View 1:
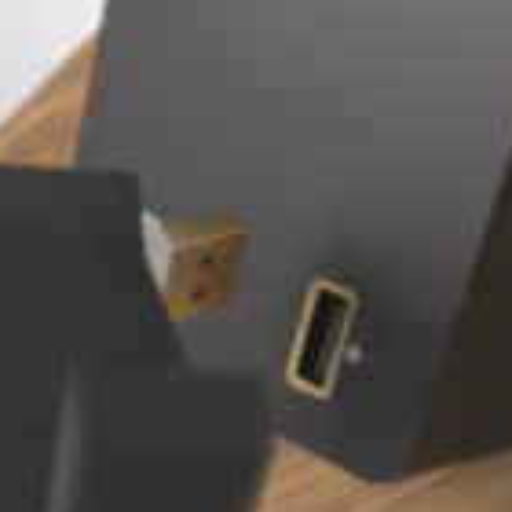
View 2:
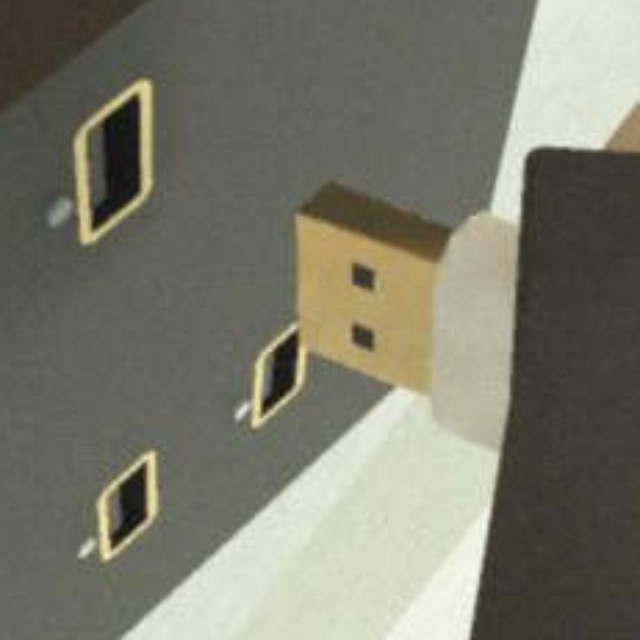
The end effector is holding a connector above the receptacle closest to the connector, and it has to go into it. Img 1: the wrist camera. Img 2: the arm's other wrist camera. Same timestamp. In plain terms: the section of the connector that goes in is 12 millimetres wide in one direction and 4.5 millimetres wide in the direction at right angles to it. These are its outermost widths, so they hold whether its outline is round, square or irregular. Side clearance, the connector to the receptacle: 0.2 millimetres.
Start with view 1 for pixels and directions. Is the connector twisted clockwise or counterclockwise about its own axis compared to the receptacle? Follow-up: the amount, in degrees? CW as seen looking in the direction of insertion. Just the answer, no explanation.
15° clockwise

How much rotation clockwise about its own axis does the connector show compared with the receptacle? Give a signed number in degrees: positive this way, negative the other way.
15

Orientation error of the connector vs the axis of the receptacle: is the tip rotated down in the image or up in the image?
Up

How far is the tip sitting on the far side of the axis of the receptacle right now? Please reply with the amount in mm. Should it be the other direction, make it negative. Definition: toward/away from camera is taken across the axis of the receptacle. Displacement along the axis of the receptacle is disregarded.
4

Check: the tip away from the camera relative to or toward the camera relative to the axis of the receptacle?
Away

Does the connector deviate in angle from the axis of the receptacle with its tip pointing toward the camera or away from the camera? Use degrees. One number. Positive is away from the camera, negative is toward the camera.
-17

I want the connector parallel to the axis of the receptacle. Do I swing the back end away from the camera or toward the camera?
Toward
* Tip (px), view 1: (231, 256)
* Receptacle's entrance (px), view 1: (321, 338)
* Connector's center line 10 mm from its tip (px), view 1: (161, 275)
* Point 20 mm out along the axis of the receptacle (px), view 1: (216, 353)
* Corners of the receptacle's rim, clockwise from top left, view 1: (318, 285), (350, 298), (323, 392), (292, 376)
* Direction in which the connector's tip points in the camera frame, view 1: [0.90, -0.27, 0.35]
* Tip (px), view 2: (312, 264)
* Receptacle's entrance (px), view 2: (114, 163)
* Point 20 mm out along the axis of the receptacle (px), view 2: (331, 350)
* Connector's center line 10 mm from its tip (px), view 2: (432, 311)
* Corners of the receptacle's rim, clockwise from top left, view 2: (84, 131), (139, 87), (142, 193), (90, 235)
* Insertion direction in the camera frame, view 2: [-0.75, -0.65, 0.16]
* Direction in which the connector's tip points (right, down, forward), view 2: [-0.87, -0.38, 0.31]
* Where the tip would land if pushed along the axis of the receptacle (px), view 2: (198, 166)
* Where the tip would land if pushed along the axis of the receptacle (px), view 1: (289, 252)
